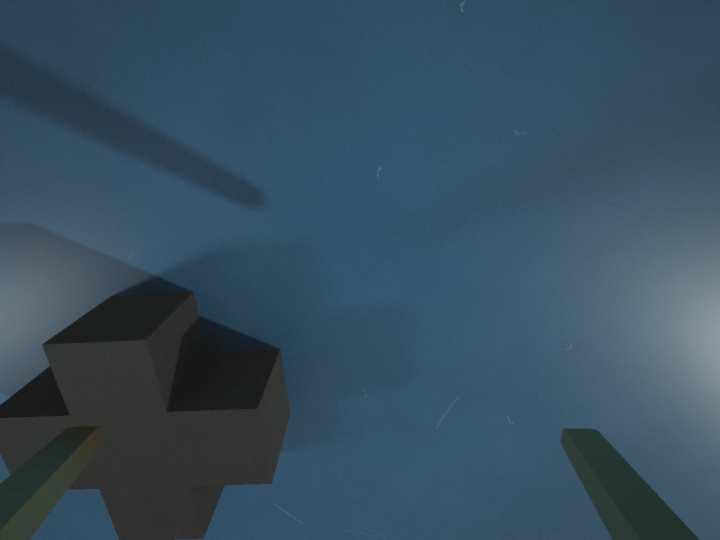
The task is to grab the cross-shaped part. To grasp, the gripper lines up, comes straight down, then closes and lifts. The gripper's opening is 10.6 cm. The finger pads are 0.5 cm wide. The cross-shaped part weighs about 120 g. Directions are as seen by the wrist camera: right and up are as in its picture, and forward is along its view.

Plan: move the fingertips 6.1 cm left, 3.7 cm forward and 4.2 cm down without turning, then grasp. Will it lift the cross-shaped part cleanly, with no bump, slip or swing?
No.

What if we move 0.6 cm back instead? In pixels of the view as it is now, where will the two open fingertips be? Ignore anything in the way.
(85, 443) and (574, 445)

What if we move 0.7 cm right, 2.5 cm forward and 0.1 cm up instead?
(177, 395) and (541, 395)
